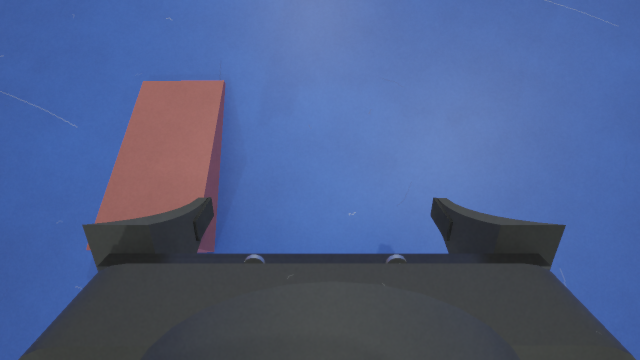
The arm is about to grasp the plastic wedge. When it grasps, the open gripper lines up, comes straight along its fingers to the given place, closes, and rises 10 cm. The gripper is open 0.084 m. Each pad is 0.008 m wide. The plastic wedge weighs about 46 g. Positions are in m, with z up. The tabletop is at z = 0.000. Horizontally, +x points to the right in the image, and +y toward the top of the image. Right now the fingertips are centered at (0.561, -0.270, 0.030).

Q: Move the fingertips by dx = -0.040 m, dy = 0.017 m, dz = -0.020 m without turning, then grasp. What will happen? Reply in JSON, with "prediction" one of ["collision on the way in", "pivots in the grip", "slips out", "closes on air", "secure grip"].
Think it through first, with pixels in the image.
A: Open fingertips: (141, 177) and (325, 177)
Their height above the table: 0.010 m
Way in: a finger hits the plastic wedge at (123, 201).
Answer: {"prediction": "collision on the way in"}
